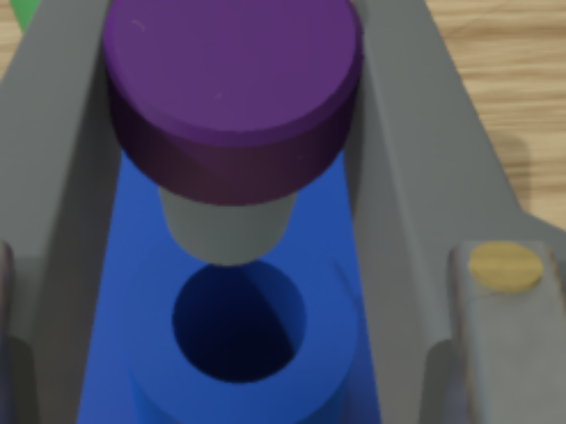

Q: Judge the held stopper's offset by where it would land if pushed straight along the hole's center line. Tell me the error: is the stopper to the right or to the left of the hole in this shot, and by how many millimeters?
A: To the left, 1.8 millimeters
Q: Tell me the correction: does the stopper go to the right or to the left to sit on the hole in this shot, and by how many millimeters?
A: To the right, 1.8 millimeters
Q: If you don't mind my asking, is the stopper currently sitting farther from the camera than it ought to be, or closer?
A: farther
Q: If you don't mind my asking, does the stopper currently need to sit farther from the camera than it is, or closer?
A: closer
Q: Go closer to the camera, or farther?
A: Closer.
